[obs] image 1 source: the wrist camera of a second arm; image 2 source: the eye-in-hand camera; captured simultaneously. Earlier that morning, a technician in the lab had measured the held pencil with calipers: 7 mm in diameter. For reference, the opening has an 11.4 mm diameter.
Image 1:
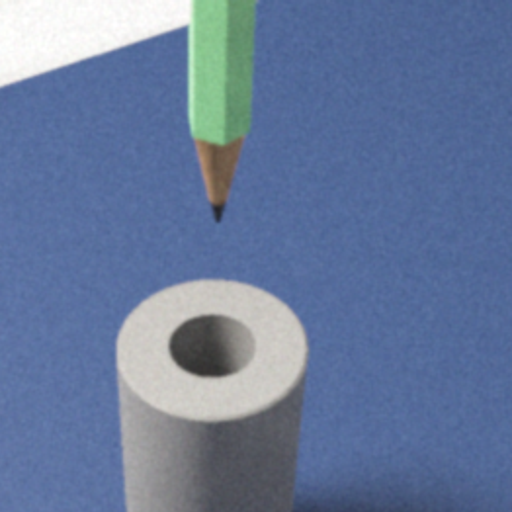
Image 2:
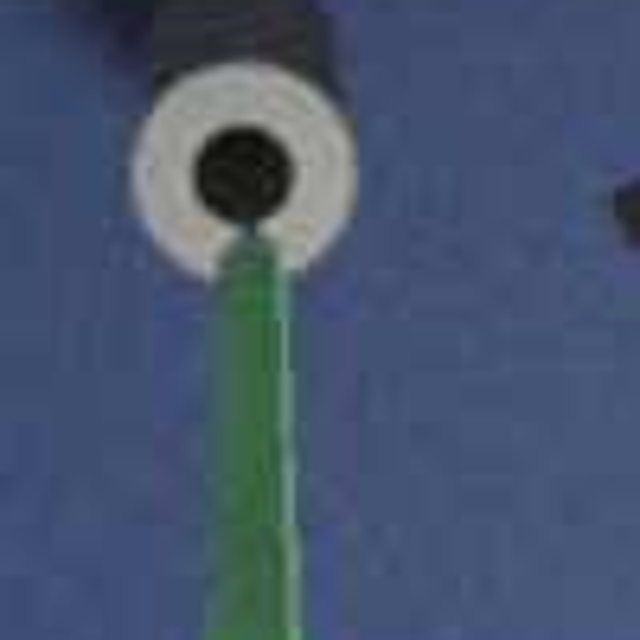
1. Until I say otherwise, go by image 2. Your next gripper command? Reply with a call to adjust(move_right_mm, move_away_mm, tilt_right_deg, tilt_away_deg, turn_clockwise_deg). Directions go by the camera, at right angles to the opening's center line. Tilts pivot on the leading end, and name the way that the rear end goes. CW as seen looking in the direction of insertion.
adjust(-0.9, 1.2, 0, 0, 0)
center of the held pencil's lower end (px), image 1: (217, 220)
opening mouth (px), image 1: (212, 345)
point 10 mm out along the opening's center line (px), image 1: (213, 288)
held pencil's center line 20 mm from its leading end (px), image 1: (220, 69)
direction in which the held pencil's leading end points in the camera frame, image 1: [0.04, 0.56, 0.83]
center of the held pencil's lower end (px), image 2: (251, 225)
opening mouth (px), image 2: (243, 175)
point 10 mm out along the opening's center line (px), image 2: (242, 202)
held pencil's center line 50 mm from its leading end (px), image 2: (252, 399)
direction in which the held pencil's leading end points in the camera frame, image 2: [0.00, -0.49, 0.87]
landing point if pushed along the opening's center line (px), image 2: (251, 165)
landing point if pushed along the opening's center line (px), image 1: (215, 353)
